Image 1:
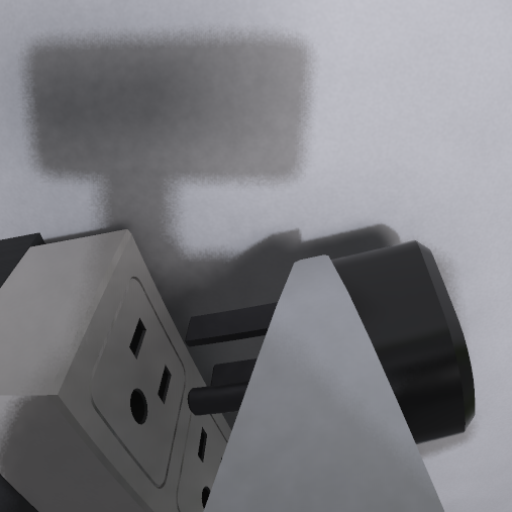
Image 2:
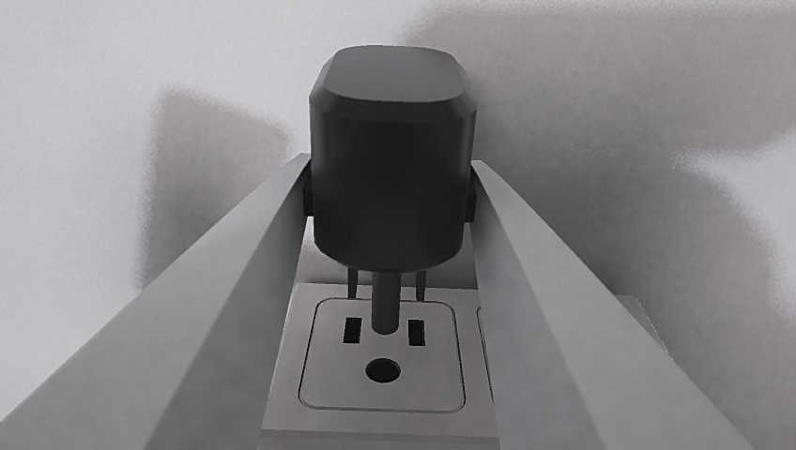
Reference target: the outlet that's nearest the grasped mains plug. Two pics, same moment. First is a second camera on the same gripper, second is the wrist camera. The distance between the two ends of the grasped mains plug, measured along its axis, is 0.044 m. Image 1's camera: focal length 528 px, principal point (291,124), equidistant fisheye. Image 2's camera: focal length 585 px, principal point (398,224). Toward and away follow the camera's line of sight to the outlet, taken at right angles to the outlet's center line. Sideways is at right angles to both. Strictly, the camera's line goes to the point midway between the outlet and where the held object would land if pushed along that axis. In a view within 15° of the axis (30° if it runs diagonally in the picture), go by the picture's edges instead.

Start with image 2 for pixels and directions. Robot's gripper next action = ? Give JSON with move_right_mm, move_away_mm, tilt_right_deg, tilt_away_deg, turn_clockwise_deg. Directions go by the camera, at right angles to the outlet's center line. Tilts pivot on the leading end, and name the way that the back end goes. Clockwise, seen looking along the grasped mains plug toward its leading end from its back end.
{"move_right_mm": 0.0, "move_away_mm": 0.0, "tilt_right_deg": 0, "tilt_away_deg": 0, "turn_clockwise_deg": 0}
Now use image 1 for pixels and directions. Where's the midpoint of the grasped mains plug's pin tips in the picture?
(196,376)
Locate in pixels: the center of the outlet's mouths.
(146,381)
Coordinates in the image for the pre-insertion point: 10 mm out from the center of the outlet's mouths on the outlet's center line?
(197,376)
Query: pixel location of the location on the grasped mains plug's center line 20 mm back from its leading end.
(309,359)
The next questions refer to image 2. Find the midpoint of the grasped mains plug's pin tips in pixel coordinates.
(385,307)
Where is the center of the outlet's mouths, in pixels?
(383,348)
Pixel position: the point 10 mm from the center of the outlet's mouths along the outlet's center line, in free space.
(385,306)
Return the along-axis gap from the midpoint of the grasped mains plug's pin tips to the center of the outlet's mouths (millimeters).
9.8
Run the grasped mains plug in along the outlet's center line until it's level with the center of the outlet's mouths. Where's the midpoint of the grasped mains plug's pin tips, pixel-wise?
(384,348)
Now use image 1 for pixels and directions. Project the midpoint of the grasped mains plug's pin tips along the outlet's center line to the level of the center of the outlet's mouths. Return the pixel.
(146,382)
